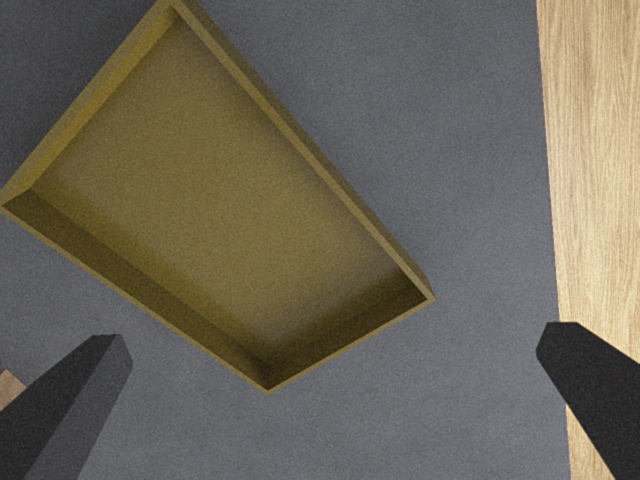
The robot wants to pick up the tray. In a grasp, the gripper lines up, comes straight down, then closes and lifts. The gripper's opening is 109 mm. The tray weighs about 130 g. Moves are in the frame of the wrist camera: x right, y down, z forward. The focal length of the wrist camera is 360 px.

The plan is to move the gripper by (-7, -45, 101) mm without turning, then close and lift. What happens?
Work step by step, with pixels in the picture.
Open fingertips: (213, 210) and (413, 204)
Their height above the table: 15 mm
Way in: clear.
The fingers overlap it by 10 mm from their tips.
Width at the pads: 14 mm
Once gripped, the pads press on it head-on.
Weight: about 130 g
Center of mass: (239, 239), 72 mm horizontally from the middle of where it's gripped
The pads can hold that.
Answer: It's held firmly, and lifts cleanly.
